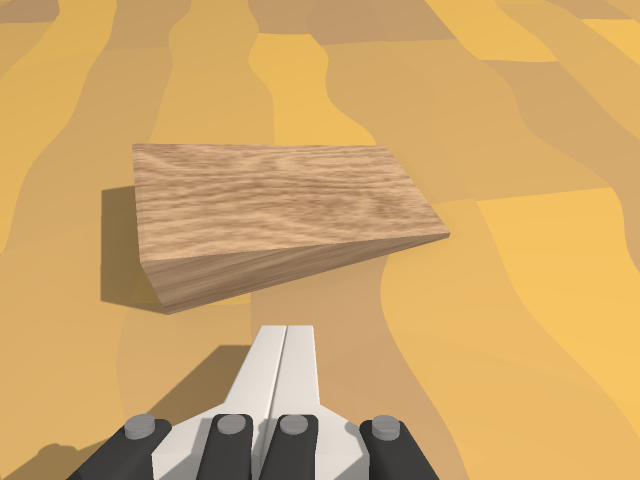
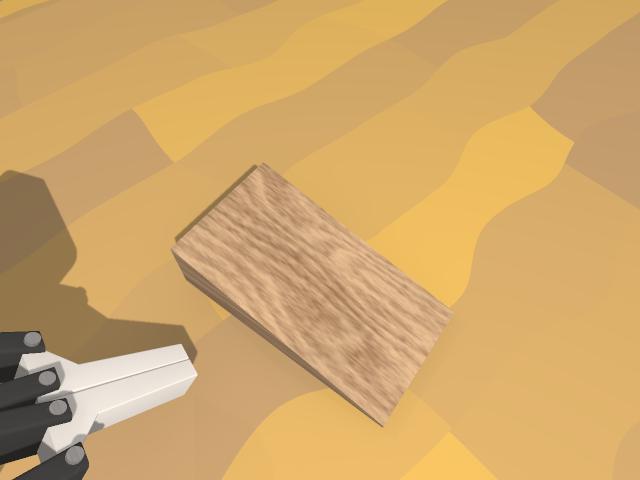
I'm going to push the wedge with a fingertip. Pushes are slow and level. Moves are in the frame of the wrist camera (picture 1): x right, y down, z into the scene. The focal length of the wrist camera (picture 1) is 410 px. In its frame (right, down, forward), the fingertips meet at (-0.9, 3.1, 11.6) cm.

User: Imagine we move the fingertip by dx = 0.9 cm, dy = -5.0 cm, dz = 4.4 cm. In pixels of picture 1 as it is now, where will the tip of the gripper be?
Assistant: (318, 191)

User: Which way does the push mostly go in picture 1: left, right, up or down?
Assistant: up

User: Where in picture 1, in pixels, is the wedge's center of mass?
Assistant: (258, 209)

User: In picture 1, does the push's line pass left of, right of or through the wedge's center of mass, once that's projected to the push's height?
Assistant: Right of it

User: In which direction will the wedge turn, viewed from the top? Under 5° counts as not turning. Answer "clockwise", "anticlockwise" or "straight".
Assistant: anticlockwise

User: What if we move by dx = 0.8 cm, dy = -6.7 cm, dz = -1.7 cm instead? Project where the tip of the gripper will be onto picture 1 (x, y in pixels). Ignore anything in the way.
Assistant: (315, 89)

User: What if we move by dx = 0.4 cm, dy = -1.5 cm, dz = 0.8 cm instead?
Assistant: (303, 294)

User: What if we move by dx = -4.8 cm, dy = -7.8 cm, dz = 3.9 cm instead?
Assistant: (167, 115)

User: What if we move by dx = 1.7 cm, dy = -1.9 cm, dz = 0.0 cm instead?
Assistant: (345, 282)

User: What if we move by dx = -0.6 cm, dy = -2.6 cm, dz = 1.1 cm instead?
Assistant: (271, 255)
